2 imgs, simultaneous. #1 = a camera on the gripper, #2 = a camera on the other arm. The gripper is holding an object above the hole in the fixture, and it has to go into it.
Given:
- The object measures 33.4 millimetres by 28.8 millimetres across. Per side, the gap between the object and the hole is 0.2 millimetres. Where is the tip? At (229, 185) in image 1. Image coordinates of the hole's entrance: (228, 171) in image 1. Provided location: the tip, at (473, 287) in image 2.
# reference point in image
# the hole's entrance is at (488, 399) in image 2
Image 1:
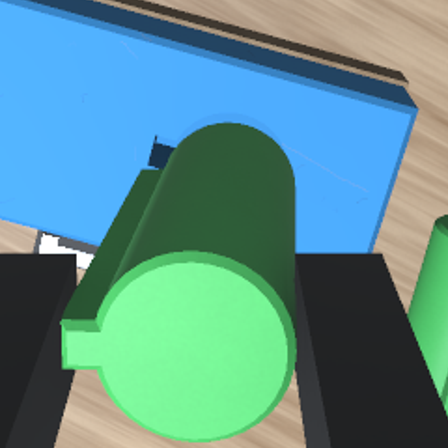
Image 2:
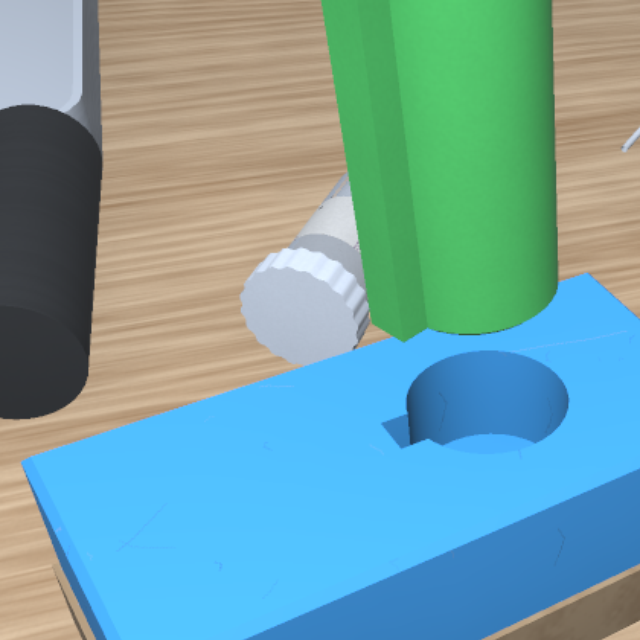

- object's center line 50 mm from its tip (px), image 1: (210, 271)
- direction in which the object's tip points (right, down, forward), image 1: [0.07, -0.18, 0.98]
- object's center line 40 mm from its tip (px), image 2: (455, 62)
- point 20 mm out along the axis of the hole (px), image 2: (485, 308)
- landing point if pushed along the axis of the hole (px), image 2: (477, 389)
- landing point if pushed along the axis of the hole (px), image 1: (231, 157)
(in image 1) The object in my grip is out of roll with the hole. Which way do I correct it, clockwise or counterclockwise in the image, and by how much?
Clockwise, by 15°.
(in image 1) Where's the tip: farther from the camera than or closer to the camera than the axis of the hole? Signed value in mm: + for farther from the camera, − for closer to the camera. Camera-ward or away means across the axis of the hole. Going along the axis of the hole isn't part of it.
-4
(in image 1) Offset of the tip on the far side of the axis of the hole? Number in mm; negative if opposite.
-4
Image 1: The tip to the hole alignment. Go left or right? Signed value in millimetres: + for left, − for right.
0
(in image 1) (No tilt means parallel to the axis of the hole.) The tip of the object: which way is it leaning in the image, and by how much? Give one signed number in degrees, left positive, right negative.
-2°
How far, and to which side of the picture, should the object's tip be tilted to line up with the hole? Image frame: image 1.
2° to the left
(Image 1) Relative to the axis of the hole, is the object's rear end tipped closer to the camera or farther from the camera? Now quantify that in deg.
closer, 1°
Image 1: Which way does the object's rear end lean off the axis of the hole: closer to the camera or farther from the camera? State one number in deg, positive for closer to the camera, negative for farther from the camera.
1
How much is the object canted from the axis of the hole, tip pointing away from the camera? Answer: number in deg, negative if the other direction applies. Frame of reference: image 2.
1
